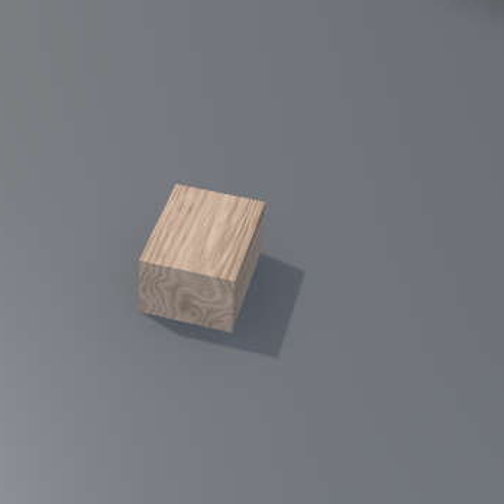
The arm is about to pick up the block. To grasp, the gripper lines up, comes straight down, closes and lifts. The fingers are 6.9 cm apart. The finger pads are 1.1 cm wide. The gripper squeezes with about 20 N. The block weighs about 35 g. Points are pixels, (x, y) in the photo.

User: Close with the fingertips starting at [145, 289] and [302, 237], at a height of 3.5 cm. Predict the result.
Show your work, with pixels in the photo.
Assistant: Way in: clear.
Between the pads: nothing. They close 0.6 cm short of it.
Answer: The fingers miss it, and close on air.
